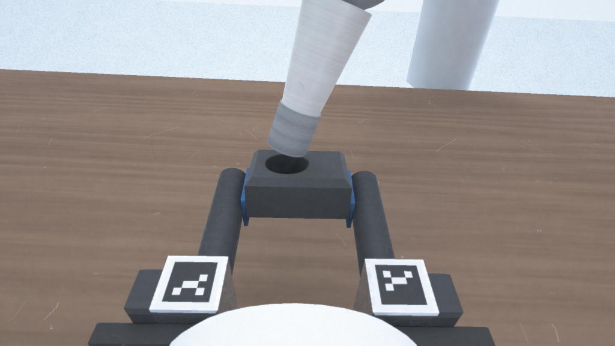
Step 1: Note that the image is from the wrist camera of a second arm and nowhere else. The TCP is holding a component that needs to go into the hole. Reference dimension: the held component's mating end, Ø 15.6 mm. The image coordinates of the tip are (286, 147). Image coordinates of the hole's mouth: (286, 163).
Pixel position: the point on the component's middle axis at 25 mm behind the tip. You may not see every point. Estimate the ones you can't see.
(309, 84)
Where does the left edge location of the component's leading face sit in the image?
(267, 141)
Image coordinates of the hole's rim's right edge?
(308, 163)
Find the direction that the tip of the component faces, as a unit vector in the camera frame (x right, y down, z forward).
[-0.34, 0.86, 0.39]
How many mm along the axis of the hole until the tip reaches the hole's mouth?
7 mm
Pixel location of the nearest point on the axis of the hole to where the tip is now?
(287, 147)
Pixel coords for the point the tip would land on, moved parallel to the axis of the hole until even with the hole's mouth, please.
(286, 163)
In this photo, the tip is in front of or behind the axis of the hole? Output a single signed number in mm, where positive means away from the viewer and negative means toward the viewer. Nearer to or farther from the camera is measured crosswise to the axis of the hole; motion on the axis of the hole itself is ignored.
0
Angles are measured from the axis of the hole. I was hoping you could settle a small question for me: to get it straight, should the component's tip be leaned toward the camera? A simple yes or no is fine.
No
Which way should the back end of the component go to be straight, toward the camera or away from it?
Toward the camera, by 3.5°.
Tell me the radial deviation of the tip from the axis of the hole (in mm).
0
